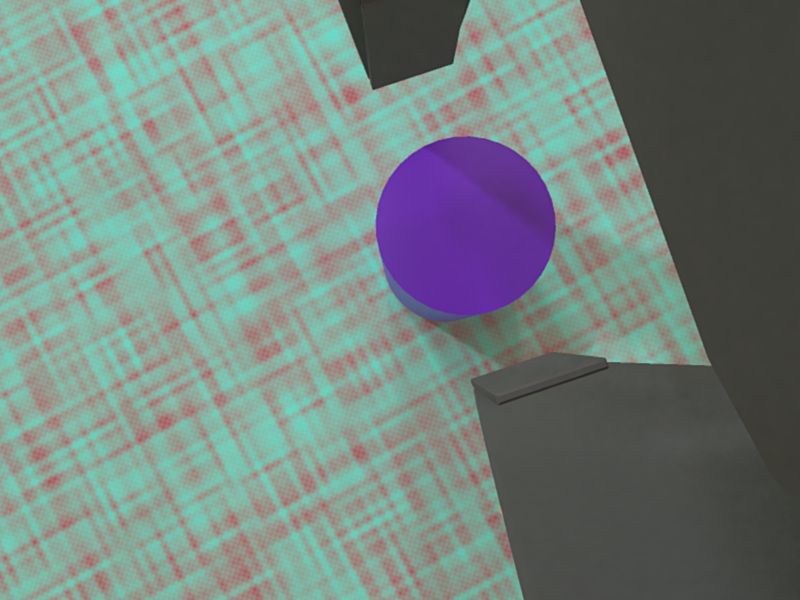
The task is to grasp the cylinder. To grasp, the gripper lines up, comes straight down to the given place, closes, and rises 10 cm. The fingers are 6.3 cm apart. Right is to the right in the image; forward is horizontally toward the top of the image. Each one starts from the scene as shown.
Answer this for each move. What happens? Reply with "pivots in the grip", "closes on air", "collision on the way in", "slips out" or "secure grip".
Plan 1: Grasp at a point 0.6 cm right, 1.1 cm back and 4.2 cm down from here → collision on the way in
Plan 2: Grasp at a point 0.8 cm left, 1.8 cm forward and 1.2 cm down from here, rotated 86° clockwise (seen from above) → closes on air
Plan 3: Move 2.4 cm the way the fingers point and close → secure grip
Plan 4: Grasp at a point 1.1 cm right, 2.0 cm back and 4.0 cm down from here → collision on the way in
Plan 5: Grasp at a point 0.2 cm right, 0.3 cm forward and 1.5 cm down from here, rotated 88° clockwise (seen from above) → closes on air
